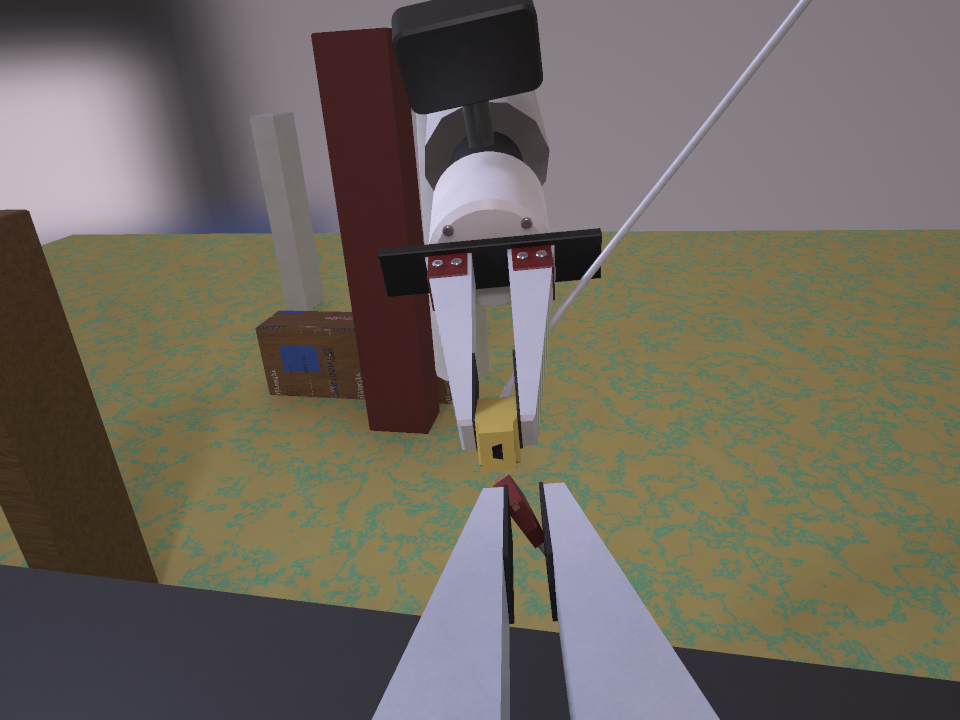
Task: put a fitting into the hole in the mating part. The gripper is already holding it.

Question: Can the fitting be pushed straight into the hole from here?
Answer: Not yet. Swing the fitting's rear end 15 degrees left, pivoting on its tip. Turn it 29 degrees clockwise, as seen from its rear end. Shift the fitting 1.2 mm left. Then slide it straight in.
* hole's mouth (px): (497, 452)
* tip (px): (500, 481)
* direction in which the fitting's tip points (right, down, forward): [-0.22, -0.24, 0.95]
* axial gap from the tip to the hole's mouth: 23.7 mm
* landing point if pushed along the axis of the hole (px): (501, 451)
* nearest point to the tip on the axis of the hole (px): (496, 482)
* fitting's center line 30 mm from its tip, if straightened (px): (499, 532)
